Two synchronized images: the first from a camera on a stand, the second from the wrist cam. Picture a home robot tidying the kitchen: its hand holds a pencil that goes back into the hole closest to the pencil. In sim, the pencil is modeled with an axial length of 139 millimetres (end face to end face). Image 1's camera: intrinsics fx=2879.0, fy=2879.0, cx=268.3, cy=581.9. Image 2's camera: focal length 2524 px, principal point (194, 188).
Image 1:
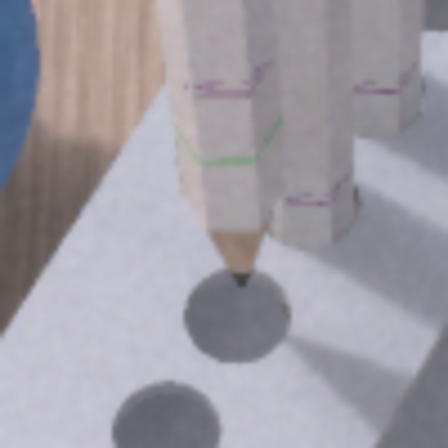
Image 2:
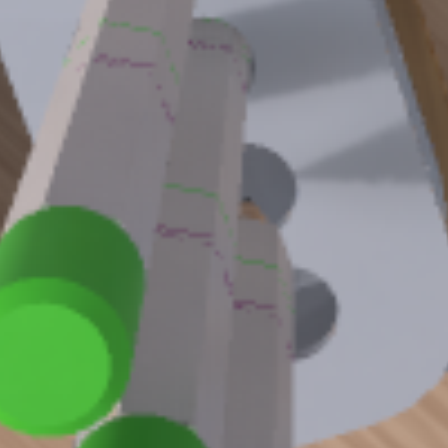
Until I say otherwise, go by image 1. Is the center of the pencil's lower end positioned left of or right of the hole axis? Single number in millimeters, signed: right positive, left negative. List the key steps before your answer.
Leading end at (242, 282), hole at (237, 315)
Gap along the axis ≈ 5.5 mm
Pushed straight in, it lands at (245, 311)
Its miss has a component of 7.6 px right
Scale that way ≈ 11.42 px/mm
Offset = 7.6 / 11.42 = 0.7 mm
=> 0.7
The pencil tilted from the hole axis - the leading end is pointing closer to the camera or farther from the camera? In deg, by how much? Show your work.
If it were straight, the pencil would be seen about 27° from end-on
It's seen about 27° from end-on
Its tail end leans 27 - 27 = 0°
=> 0°
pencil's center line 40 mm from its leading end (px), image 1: (218, 32)
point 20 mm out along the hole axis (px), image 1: (226, 204)
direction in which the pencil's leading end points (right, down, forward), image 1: [0.03, 0.36, 0.93]
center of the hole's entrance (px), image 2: (246, 192)
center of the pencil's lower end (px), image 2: (247, 202)
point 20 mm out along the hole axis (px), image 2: (242, 260)
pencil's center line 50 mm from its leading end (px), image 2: (235, 409)
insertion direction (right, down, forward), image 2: [0.04, -0.29, 0.96]
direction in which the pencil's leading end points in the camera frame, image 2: [0.04, -0.29, 0.96]
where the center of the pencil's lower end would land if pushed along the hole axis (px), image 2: (248, 185)
